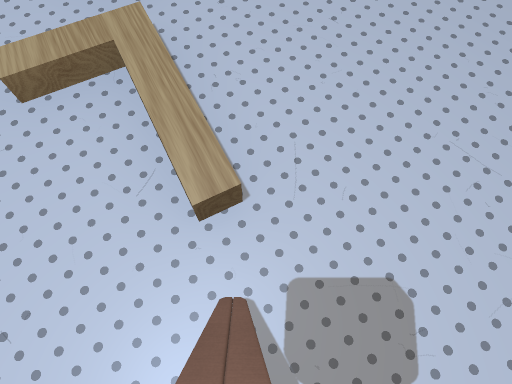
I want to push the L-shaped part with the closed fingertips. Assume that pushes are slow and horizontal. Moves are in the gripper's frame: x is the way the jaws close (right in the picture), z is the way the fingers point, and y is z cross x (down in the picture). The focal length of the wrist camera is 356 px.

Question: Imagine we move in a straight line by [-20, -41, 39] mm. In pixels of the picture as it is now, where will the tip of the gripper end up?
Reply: [196, 182]

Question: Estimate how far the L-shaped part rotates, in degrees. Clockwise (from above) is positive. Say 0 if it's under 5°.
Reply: 0
